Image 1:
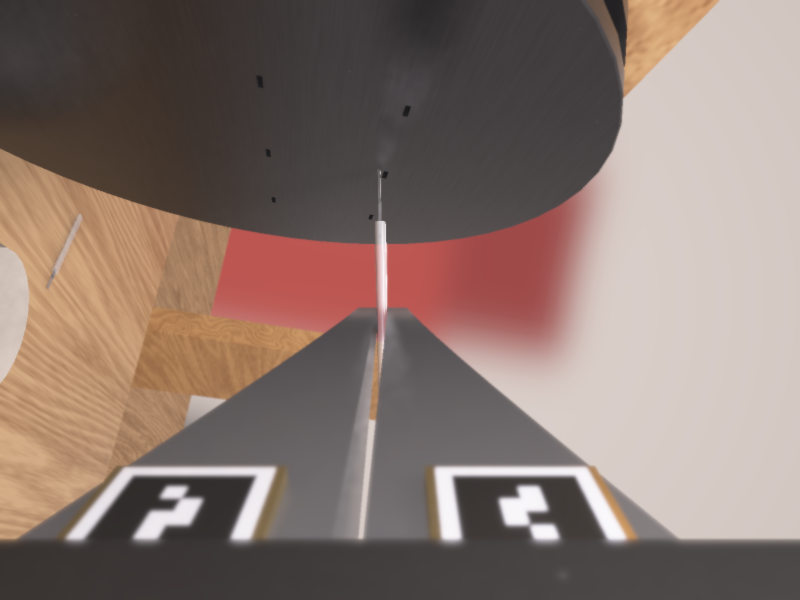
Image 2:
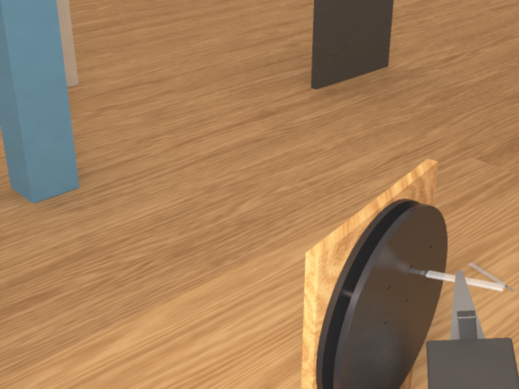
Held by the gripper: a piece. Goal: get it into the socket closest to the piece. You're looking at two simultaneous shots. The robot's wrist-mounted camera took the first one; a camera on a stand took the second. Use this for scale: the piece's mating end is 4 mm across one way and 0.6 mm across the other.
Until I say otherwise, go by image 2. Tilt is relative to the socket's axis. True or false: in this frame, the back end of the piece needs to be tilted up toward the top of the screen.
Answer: False
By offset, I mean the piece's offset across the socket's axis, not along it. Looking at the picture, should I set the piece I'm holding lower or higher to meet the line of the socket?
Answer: higher
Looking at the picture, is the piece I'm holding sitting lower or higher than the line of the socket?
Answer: lower
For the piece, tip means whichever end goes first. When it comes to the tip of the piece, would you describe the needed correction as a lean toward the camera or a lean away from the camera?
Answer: Toward
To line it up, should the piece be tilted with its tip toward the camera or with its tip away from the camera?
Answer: Tilt it 4° with its tip toward the camera.
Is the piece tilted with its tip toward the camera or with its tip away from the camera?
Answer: It's tilted 4° with its tip away from the camera.
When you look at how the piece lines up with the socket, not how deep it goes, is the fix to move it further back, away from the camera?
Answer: Yes
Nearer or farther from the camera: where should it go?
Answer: farther
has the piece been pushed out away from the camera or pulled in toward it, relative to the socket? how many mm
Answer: pulled in toward the camera, 1.3 mm
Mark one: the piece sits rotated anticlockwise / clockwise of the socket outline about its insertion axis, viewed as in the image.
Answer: anticlockwise
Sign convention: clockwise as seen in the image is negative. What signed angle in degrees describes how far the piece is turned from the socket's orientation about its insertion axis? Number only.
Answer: 9
